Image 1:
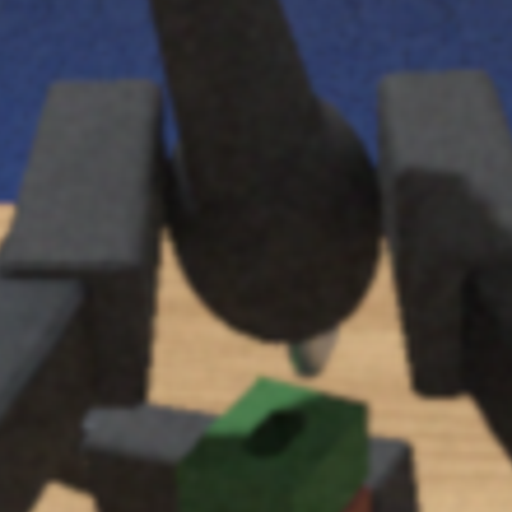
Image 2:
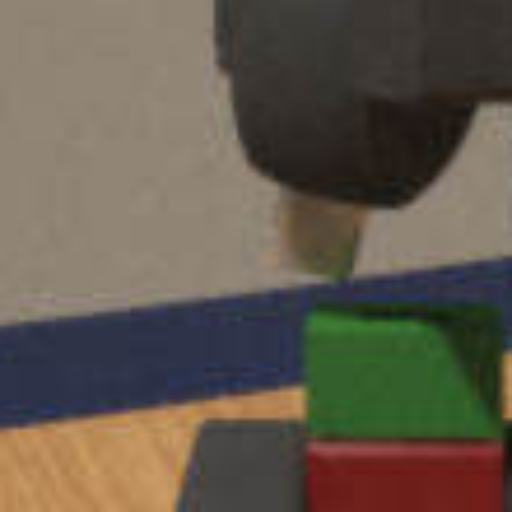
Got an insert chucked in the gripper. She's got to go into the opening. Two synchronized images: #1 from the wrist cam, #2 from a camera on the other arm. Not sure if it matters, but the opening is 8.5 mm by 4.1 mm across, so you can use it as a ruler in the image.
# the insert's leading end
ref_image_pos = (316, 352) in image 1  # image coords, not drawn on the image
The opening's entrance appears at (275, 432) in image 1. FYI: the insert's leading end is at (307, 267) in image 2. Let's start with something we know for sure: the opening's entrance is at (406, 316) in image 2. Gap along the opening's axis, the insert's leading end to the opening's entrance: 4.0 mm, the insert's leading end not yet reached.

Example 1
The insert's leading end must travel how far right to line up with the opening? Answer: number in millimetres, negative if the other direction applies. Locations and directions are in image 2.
+8
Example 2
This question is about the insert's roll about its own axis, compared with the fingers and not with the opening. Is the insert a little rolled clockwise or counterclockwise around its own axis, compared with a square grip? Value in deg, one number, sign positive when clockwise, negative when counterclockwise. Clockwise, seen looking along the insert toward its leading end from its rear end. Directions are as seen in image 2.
+20
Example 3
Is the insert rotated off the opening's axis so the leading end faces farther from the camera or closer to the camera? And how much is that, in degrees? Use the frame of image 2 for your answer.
Farther, 7°
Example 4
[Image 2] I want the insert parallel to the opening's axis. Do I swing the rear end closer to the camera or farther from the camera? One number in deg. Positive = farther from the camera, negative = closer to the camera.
+7
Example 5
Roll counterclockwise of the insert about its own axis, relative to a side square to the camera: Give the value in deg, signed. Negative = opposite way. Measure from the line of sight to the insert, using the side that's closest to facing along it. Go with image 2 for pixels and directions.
+6
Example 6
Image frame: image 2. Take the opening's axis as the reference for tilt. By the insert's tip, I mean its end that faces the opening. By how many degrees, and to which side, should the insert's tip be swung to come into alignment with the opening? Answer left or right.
15 degrees, right
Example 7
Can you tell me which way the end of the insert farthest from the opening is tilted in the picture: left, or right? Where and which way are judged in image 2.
Right
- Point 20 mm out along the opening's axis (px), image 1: (271, 236)
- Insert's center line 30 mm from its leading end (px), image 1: (238, 89)
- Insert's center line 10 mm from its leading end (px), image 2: (337, 150)
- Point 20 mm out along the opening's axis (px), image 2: (406, 68)
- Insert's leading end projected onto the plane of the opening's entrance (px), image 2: (307, 315)
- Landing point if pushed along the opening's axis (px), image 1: (317, 388)
